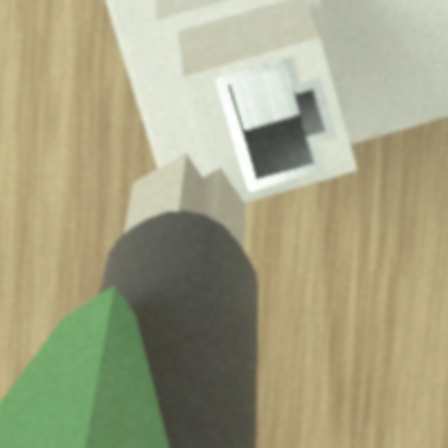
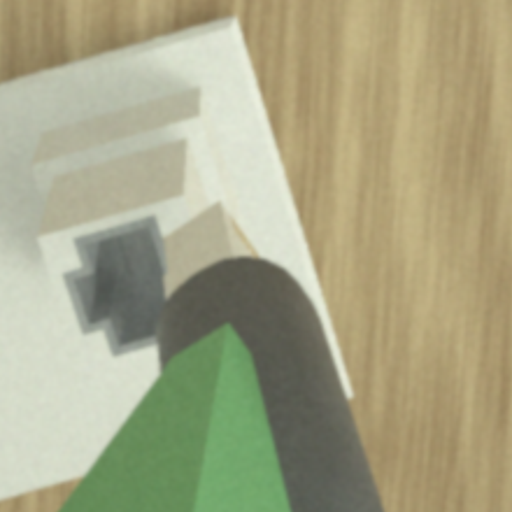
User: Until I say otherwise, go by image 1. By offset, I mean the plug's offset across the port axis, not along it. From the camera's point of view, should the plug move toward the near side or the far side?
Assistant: Toward the near side.

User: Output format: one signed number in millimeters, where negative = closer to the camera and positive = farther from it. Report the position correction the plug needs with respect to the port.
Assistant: -5

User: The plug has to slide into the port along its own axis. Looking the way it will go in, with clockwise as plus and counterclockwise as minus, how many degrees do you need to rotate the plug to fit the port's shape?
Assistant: +16.6°

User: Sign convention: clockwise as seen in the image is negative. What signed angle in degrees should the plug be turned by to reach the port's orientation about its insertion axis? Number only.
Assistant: -16.6

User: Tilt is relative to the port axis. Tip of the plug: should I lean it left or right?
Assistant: Left.

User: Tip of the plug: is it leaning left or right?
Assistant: Right.

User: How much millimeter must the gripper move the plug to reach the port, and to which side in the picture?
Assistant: 10 mm to the right

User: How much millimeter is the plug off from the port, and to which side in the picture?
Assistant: 10 mm to the left
